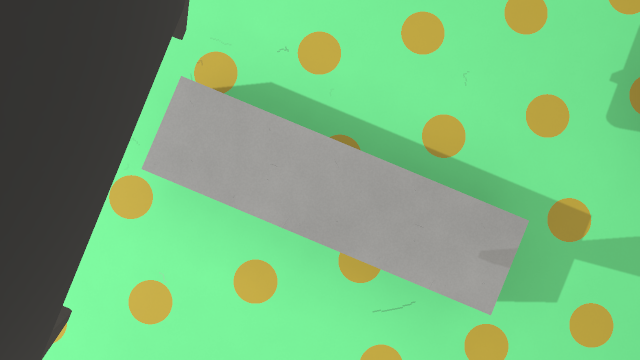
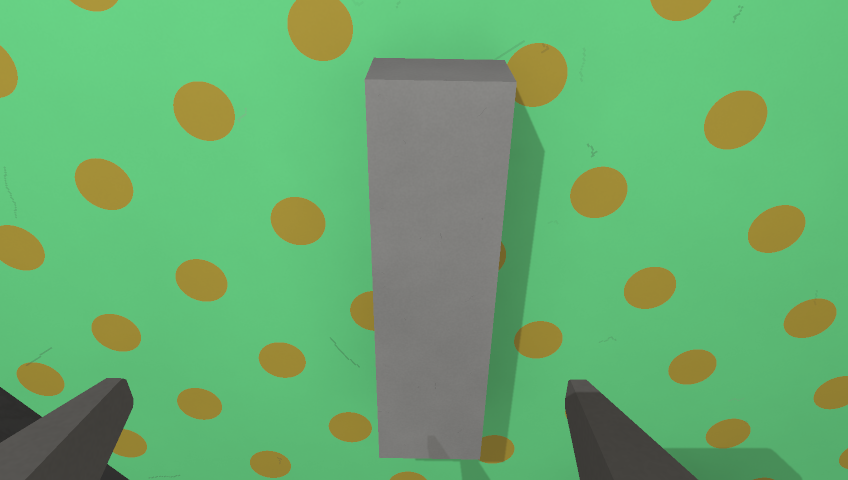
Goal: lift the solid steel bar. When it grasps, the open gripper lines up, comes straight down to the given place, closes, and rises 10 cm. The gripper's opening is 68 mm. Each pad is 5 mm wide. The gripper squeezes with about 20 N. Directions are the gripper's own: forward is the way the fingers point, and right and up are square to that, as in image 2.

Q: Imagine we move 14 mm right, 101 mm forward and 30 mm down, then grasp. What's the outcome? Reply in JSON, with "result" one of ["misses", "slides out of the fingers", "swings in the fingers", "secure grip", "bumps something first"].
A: {"result": "swings in the fingers"}

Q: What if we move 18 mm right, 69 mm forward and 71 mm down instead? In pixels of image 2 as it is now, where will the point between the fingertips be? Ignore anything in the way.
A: [445, 394]

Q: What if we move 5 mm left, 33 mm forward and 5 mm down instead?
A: [345, 289]

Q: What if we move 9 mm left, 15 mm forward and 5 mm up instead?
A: [303, 306]
